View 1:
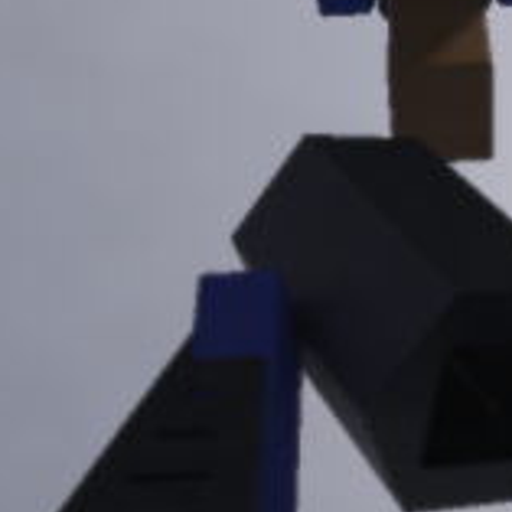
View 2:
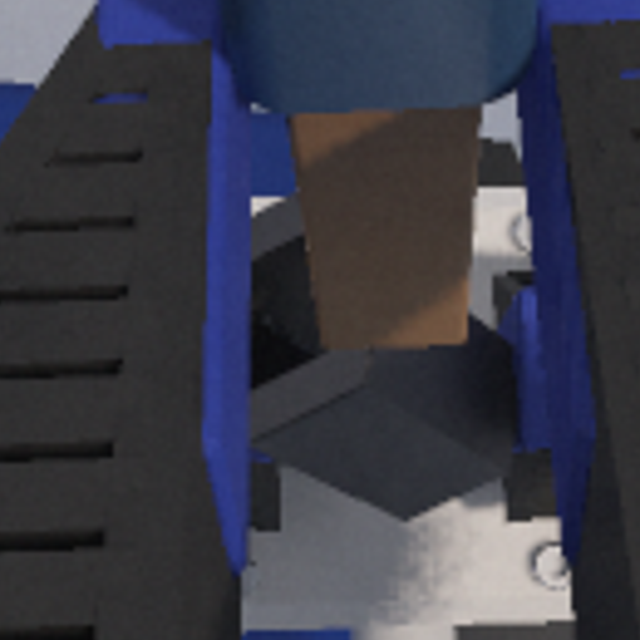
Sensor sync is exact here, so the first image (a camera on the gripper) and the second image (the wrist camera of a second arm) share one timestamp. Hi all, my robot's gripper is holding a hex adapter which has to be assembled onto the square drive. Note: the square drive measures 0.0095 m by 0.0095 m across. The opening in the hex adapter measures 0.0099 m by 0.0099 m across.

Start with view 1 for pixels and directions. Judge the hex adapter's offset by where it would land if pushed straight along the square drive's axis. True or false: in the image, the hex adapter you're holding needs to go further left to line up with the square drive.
False
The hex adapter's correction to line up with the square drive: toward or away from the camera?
Toward
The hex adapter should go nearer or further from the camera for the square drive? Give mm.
Nearer, 3.8 mm.
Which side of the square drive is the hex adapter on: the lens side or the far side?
the far side
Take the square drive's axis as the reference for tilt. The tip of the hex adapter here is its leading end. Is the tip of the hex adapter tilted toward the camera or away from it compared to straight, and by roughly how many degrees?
Away from the camera, 2.8°
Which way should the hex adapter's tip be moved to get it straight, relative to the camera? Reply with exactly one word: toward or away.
toward
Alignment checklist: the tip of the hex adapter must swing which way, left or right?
right
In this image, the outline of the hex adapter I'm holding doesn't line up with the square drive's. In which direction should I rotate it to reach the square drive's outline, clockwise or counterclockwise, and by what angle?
Counterclockwise, 16.0°.
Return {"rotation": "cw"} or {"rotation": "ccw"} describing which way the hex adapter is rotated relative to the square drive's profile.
{"rotation": "cw"}
